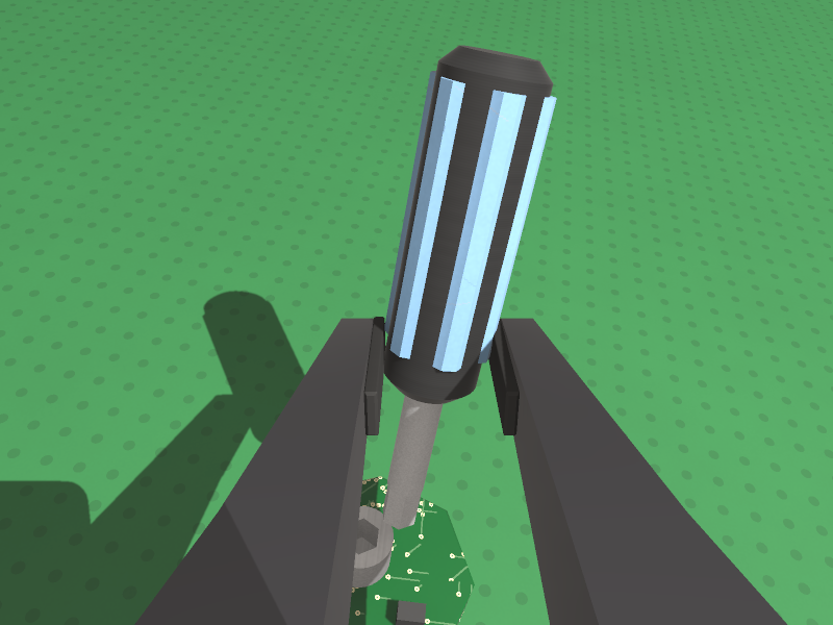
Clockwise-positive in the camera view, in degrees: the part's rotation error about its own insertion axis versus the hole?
-5°
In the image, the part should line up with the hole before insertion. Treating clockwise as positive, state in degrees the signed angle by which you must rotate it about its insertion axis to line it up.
+5°
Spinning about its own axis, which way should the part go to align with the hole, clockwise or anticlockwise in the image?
It should go clockwise.
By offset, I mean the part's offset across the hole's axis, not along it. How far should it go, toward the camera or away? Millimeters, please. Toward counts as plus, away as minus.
+4.1 mm
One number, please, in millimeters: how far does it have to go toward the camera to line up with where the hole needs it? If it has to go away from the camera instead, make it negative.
+4.1 mm
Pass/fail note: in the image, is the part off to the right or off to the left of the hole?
Off to the right
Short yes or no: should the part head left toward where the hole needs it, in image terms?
Yes
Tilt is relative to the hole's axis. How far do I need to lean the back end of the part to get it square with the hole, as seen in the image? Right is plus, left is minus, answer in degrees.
-3°
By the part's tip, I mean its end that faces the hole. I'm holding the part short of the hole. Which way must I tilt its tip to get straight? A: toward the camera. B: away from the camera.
B
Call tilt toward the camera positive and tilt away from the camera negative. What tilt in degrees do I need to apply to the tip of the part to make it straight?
-21°
